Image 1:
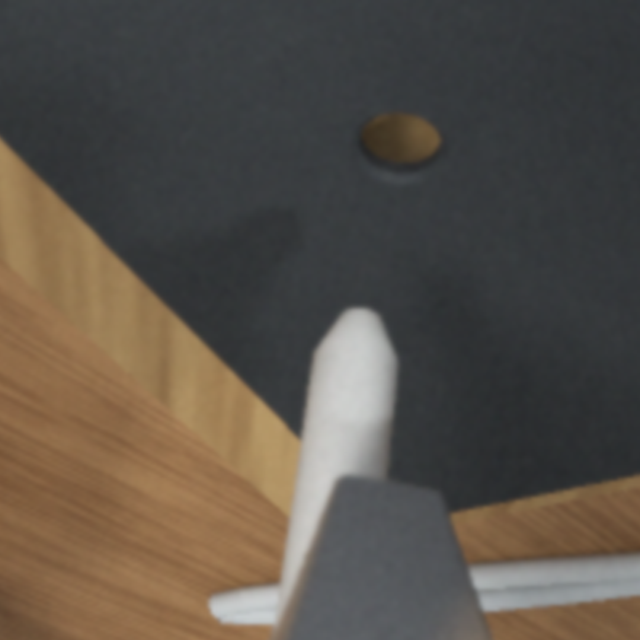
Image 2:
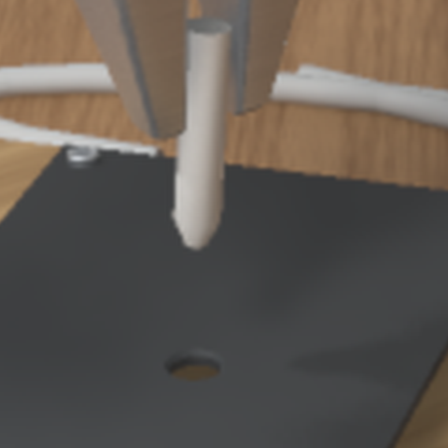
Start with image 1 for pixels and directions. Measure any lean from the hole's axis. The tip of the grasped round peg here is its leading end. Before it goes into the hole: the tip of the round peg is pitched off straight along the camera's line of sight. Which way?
Toward the lens

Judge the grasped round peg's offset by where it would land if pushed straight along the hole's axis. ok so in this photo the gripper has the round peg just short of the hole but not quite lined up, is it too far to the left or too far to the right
too far to the left
